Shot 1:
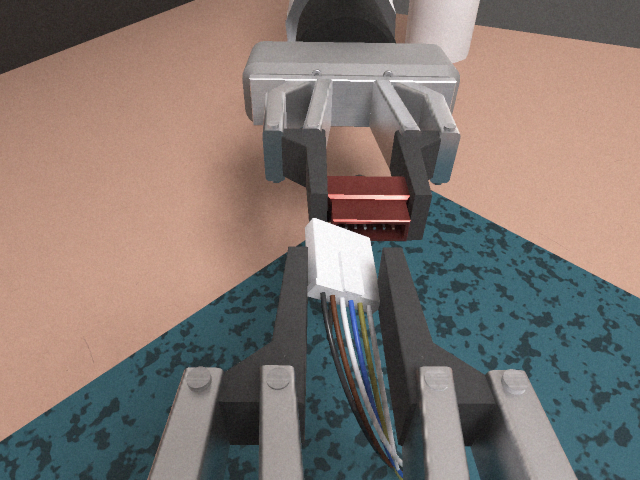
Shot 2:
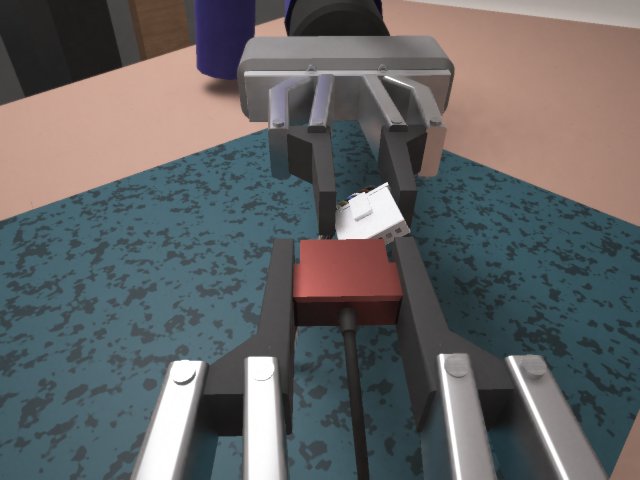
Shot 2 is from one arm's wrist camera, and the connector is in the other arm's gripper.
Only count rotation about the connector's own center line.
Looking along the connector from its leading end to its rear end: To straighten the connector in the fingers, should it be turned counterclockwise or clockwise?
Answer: clockwise
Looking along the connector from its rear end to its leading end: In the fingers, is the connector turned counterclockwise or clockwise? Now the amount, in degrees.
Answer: 30° clockwise
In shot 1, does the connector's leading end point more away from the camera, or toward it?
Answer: away
